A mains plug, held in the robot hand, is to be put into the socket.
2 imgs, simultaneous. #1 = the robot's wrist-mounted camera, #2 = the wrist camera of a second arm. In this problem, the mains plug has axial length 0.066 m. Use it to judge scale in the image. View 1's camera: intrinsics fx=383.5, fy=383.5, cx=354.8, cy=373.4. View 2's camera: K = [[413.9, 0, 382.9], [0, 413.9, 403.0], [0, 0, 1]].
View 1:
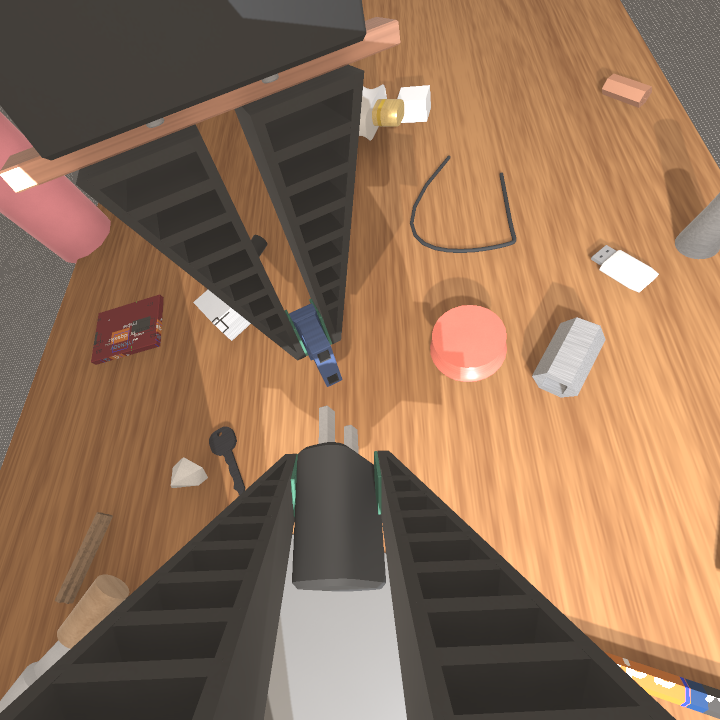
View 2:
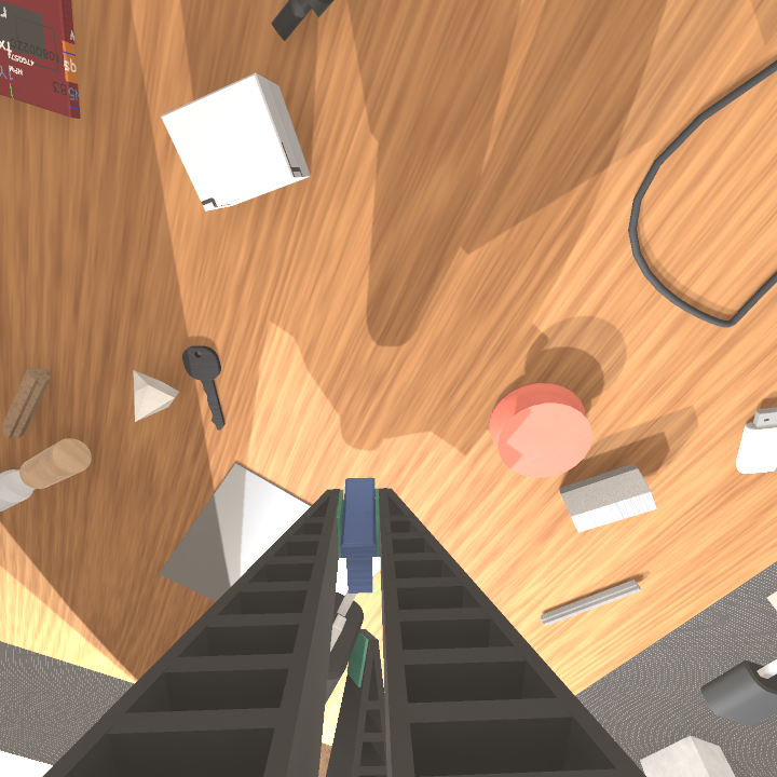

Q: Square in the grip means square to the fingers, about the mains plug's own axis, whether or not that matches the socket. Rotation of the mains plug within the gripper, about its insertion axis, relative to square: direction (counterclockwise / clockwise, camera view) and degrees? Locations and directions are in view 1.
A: counterclockwise, 26°

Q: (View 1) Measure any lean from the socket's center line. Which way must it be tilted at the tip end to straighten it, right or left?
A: left

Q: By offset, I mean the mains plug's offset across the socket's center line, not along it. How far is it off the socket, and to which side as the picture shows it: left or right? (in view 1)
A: 5.9 mm to the left

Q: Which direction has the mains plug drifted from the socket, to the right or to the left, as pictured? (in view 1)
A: It has drifted to the left.

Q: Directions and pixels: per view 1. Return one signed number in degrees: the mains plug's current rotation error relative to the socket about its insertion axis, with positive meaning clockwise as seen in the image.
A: -18

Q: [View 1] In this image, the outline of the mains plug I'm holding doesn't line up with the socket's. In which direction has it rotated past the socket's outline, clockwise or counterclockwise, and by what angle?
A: Counterclockwise, 18°.

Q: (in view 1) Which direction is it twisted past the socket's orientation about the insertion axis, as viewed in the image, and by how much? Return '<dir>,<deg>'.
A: counterclockwise,18
